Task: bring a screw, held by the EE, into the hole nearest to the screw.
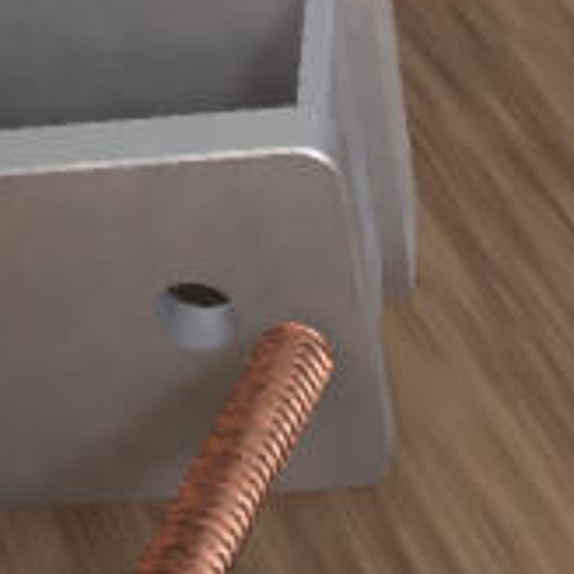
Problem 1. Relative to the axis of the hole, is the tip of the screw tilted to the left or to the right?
right
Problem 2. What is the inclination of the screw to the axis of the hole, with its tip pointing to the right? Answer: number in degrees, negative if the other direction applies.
16
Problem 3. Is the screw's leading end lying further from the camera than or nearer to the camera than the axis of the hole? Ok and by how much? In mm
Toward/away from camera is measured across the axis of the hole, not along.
further, 1.6 mm
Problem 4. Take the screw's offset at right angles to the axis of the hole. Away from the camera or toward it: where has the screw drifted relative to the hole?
Away from it
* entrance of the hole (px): [195, 317]
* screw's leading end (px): [298, 351]
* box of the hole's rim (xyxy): [152, 283, 238, 349]
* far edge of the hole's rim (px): [193, 349]
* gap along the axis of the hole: 1.1 mm
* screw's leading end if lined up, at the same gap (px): [194, 324]
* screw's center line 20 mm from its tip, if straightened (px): [287, 495]
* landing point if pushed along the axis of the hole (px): [299, 343]
